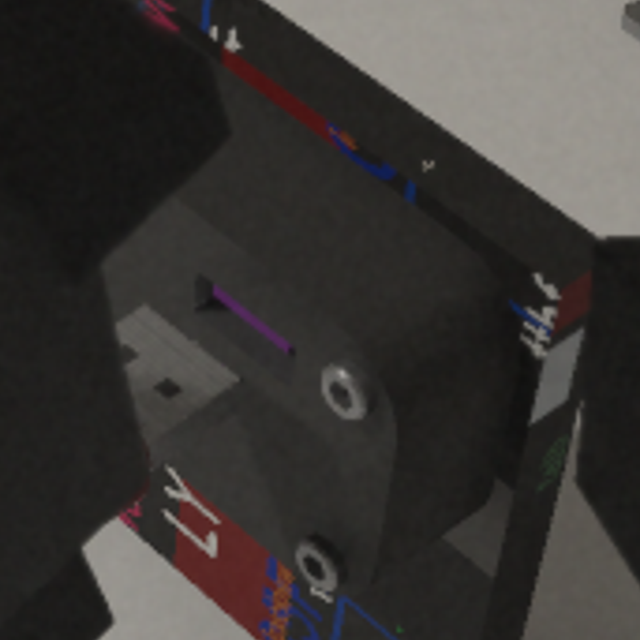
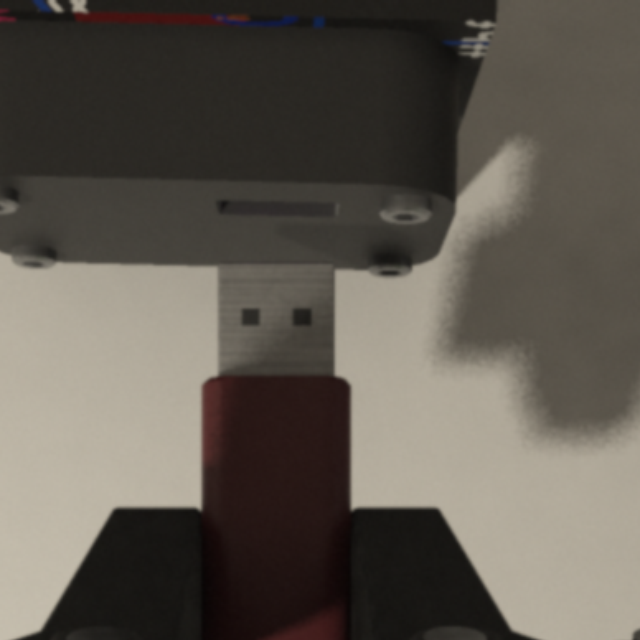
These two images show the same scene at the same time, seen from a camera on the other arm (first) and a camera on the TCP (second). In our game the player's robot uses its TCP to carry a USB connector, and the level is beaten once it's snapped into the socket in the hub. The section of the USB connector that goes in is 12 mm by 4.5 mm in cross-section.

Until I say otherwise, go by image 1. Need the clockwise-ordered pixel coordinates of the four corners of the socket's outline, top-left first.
(196, 270), (296, 349), (291, 390), (192, 310)
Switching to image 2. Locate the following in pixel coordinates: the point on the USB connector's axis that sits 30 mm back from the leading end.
(276, 554)
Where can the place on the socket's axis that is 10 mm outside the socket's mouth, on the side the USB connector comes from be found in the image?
(275, 303)
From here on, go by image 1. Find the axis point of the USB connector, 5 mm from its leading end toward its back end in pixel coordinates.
(150, 385)
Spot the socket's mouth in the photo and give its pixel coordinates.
(243, 329)
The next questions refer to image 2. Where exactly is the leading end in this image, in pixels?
(276, 267)
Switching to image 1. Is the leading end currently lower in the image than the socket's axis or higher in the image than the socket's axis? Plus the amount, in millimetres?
Higher, 0.4 mm
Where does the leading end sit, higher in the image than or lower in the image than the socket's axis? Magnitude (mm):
Higher, 0.4 mm
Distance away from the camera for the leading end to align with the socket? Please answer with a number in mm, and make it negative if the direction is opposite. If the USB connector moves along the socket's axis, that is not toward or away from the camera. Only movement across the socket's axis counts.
0.7
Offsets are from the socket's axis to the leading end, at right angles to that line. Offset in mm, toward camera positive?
0.7 mm
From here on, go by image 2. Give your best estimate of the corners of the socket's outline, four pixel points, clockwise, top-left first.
(215, 200), (339, 202), (337, 217), (218, 214)
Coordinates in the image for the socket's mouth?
(277, 208)
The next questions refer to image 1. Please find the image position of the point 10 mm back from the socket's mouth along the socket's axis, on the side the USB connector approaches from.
(160, 382)
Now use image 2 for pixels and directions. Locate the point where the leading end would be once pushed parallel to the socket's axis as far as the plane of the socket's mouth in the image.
(278, 206)
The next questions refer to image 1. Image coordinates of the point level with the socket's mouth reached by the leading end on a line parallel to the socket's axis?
(244, 324)
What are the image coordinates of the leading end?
(192, 357)
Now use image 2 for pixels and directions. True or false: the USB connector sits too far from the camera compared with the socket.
False
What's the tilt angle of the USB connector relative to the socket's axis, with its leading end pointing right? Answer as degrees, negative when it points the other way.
-2
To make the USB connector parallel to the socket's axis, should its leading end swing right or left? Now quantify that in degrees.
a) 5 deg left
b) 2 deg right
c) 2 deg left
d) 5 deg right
b
